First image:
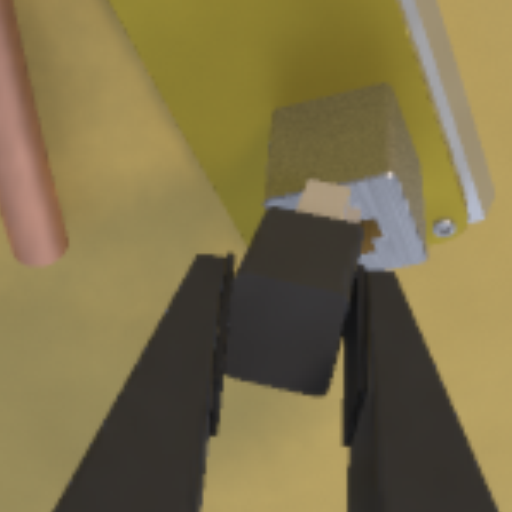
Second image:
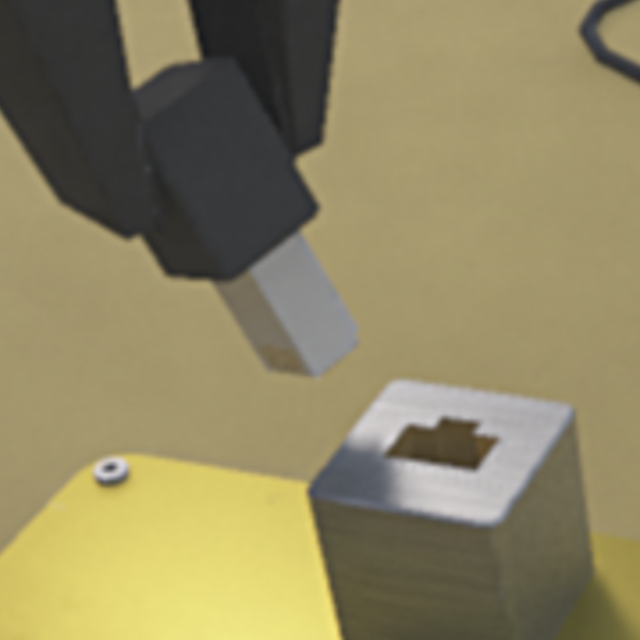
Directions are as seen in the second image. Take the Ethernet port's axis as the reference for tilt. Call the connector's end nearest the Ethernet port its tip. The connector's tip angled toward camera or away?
toward
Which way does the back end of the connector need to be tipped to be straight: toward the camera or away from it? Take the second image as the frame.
The back end needs to be tipped toward the camera.
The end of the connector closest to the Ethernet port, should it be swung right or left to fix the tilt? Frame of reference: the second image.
It should be swung left.
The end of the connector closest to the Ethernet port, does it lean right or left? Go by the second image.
It leans right.
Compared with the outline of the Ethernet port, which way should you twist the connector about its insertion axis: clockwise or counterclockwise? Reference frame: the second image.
Twist it counterclockwise.
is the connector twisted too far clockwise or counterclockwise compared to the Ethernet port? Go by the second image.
clockwise
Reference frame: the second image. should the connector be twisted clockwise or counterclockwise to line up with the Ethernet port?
counterclockwise
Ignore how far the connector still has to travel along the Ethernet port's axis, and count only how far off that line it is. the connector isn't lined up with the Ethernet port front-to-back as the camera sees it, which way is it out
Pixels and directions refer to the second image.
back, away from the camera
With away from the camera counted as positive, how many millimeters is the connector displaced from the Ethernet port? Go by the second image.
9 mm
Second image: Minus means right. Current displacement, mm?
12 mm
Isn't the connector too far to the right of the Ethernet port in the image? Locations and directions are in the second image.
No
